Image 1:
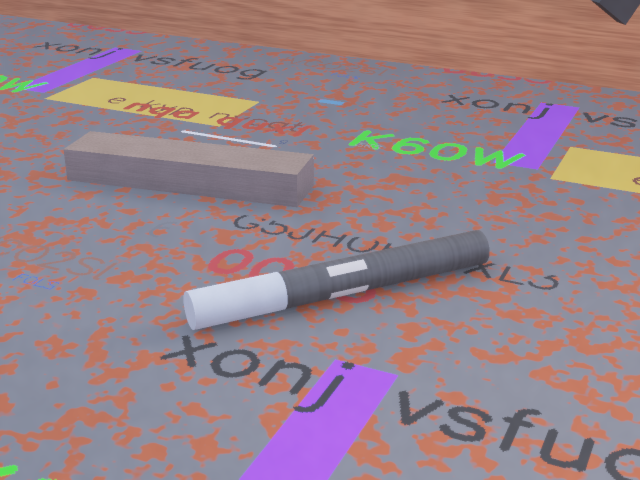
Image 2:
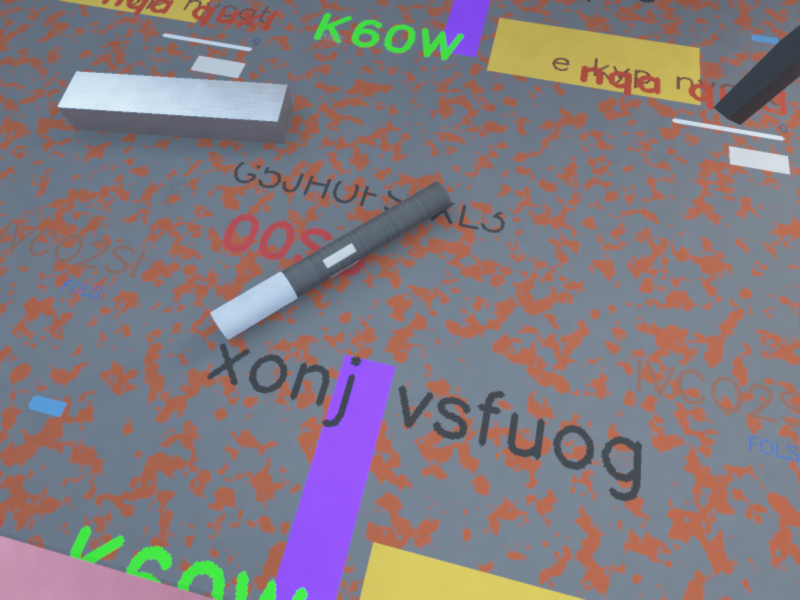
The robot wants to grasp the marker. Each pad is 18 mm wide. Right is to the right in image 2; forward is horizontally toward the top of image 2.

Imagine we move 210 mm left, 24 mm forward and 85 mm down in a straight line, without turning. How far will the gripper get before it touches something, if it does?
All the way
